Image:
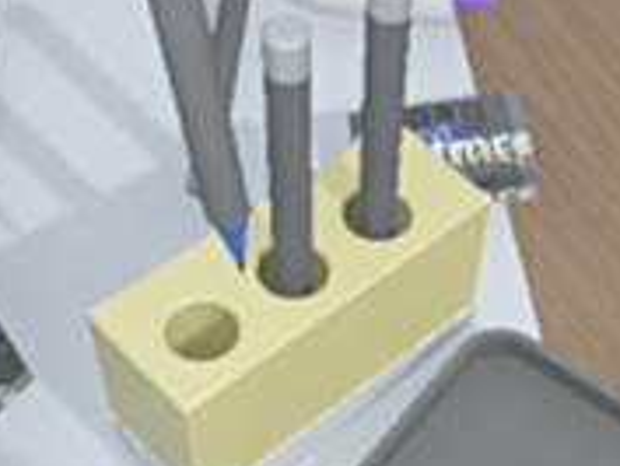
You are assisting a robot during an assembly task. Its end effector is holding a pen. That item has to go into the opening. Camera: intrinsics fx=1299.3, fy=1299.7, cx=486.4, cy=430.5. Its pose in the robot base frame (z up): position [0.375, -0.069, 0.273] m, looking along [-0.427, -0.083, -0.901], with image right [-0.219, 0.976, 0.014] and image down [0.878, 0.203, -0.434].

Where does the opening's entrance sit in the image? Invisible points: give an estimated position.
[201, 328]

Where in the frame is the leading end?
[243, 273]

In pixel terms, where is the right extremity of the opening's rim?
[239, 325]

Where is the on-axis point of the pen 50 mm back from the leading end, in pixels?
[189, 55]

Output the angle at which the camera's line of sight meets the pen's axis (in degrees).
47 degrees

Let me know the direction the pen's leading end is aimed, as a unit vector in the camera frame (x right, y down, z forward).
[0.03, 0.63, 0.78]

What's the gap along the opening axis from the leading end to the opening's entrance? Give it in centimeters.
1.93 cm

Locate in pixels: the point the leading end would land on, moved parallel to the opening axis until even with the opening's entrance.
[247, 330]

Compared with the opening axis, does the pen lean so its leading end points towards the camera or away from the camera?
towards

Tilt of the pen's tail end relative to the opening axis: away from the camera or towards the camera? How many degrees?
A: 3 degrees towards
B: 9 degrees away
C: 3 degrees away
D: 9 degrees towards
B

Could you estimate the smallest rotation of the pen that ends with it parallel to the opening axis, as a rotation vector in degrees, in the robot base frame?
[-10, 6, -2]

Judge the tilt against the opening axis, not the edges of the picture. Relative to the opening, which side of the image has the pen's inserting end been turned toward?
Right

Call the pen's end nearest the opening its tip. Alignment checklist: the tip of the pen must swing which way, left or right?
left

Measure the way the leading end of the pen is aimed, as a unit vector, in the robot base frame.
[0.21, 0.10, -0.97]

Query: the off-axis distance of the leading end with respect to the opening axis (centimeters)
0.95 cm
